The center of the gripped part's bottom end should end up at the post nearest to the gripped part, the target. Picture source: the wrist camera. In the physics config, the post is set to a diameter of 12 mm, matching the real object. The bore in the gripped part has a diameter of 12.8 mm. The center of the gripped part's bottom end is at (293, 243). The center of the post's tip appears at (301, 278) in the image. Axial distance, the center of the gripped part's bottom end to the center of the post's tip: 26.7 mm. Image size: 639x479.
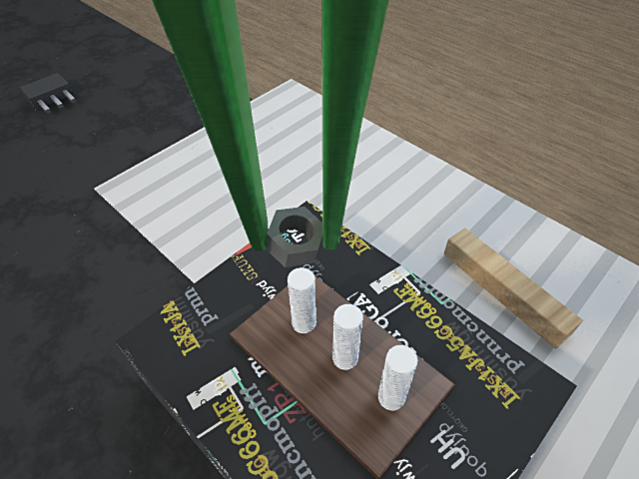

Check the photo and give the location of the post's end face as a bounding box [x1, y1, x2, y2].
[287, 267, 314, 289]

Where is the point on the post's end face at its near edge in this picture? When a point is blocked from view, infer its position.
(302, 289)

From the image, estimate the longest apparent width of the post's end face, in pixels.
27

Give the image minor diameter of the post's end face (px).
22

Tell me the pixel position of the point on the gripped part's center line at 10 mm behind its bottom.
(296, 229)

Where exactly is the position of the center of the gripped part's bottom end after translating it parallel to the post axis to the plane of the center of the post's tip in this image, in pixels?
(296, 283)

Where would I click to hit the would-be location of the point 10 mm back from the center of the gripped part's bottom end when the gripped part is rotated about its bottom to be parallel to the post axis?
(291, 226)

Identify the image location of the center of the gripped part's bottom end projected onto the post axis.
(298, 238)

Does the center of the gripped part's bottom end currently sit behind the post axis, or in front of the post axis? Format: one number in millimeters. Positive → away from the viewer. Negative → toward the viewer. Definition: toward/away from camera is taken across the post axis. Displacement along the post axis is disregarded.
-2.7

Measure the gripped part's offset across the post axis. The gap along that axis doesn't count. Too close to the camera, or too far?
Too close.

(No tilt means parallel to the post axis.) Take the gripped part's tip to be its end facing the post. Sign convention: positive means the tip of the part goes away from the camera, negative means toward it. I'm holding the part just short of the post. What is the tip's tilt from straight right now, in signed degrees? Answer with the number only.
9
